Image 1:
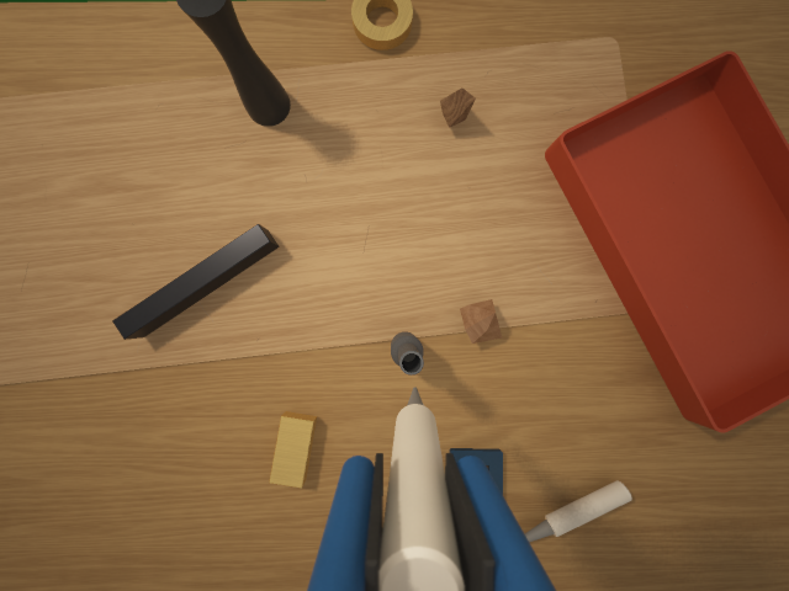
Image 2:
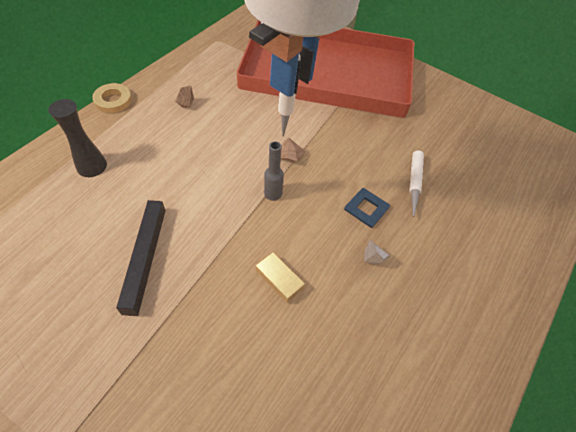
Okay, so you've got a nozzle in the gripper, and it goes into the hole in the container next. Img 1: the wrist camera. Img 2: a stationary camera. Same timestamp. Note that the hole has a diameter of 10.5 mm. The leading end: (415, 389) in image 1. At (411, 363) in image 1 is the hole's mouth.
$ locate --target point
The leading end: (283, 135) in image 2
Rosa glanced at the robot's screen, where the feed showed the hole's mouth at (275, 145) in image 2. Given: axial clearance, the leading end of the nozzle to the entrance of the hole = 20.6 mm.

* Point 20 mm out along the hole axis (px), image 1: (414, 369)
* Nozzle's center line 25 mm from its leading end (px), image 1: (415, 409)
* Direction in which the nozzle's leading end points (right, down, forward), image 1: [0.06, -0.03, 1.00]
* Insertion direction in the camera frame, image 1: [-0.01, 0.05, 1.00]
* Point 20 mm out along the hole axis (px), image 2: (276, 132)
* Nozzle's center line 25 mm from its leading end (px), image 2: (284, 119)
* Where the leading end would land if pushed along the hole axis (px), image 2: (282, 149)
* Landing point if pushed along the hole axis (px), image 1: (412, 379)

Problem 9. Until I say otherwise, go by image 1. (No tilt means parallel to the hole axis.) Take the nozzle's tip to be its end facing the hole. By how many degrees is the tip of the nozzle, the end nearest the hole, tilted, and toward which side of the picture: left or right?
4° to the right

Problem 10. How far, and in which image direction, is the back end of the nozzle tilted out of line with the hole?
4° to the left

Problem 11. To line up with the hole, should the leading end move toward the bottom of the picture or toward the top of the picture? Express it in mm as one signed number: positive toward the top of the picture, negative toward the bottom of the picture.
9

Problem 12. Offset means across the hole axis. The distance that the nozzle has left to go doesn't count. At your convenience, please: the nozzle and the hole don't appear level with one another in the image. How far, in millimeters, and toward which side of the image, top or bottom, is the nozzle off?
Toward the bottom, 9 mm

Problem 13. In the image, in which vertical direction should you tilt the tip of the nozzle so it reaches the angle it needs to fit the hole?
Down

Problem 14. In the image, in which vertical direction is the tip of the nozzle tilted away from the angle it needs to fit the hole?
Up

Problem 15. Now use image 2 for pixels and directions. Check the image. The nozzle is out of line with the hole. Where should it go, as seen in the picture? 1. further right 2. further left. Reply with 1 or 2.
2

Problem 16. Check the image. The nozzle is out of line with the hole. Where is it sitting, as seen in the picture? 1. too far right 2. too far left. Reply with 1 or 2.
1
